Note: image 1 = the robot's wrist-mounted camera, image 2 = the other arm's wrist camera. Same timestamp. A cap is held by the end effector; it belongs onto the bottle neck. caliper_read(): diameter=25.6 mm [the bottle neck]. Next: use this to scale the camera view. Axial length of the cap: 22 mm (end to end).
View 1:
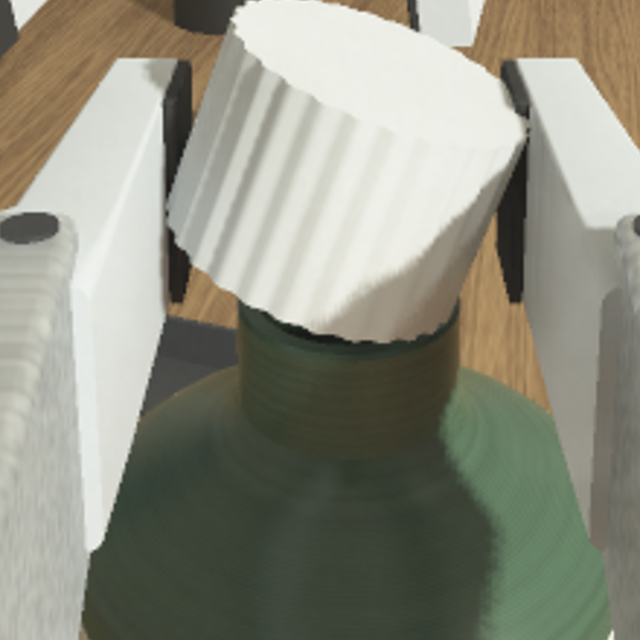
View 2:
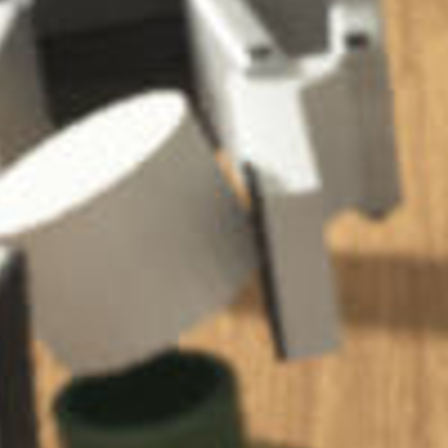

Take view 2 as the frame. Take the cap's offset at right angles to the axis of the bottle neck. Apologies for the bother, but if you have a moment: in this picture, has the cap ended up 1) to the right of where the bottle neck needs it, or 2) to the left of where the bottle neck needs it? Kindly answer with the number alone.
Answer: 1
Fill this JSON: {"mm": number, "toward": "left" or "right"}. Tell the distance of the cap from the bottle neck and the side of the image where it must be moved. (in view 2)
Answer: {"mm": 4, "toward": "left"}
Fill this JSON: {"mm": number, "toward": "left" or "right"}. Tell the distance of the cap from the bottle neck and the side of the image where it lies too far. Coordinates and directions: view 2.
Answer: {"mm": 4, "toward": "right"}
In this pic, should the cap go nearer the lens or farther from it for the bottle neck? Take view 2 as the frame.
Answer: Nearer
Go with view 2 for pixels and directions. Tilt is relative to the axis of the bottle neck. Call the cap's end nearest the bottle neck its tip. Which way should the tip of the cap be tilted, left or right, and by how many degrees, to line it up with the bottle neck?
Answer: Left, 20 degrees
